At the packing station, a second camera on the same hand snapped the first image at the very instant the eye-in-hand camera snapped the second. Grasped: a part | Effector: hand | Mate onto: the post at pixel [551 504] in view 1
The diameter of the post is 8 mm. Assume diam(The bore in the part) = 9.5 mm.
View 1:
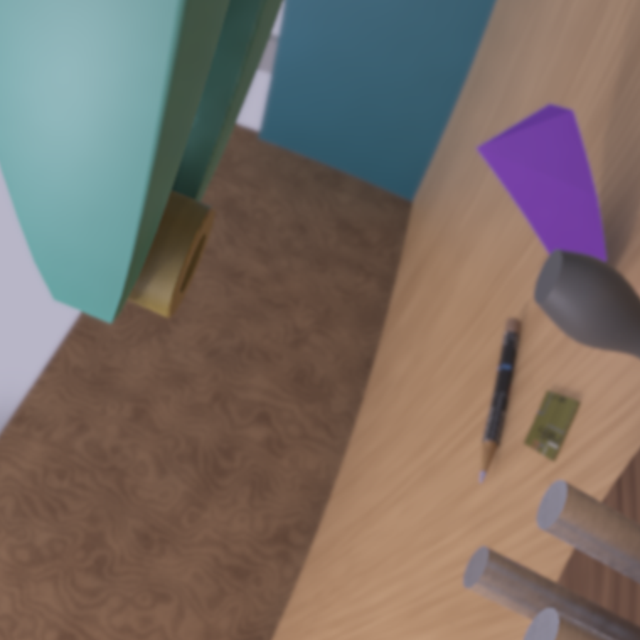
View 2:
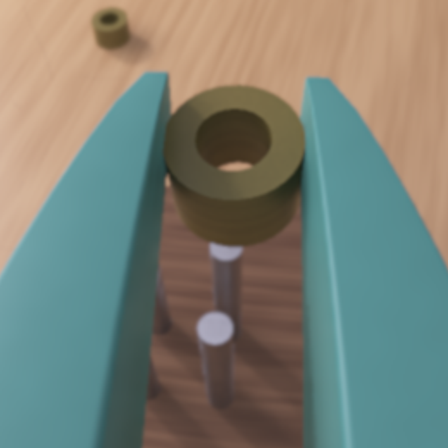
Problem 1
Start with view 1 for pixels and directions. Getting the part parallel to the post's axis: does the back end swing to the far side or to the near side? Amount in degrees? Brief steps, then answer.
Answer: If it were straight, the part would be seen about 99° from end-on
It's seen about 96° from end-on
Its back end leans 99 - 96 = 3° to the near side, so its leading end points to the far side
Answer: 3° to the far side
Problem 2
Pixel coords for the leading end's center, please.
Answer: [193, 263]
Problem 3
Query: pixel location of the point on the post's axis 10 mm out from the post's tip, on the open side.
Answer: [502, 477]
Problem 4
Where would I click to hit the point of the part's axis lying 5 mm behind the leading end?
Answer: [161, 250]
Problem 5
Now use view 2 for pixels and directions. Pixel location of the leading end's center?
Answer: [237, 191]
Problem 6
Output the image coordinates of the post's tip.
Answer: [215, 328]
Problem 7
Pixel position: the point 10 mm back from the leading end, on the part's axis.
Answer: [234, 148]
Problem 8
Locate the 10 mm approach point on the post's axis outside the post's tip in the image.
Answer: [213, 310]
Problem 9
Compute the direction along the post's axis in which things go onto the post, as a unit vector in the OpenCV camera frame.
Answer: [0.02, 0.68, 0.73]
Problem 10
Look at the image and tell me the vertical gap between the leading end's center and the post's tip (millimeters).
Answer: 65.5
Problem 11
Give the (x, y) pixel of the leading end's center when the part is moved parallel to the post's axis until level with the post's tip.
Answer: [237, 358]
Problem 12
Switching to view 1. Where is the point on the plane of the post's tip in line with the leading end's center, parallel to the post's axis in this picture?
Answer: [578, 449]
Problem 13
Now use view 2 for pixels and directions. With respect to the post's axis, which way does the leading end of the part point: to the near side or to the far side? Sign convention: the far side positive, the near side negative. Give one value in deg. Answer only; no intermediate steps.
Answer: +3
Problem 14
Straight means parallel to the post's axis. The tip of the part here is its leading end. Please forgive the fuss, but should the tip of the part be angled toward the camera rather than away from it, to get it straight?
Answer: Yes
